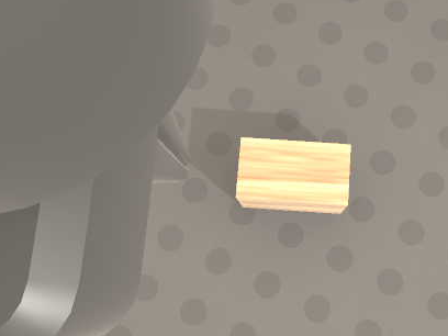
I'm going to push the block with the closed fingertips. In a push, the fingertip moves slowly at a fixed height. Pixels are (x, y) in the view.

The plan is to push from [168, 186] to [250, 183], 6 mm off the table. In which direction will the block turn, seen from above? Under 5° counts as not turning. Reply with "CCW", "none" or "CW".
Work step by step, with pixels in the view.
In the view, it goes mostly right.
The center of mass is at [293, 177].
The push's line passes through the center of mass.
Pushing right, through the center of mass, slides it with almost no turn.
Answer: none
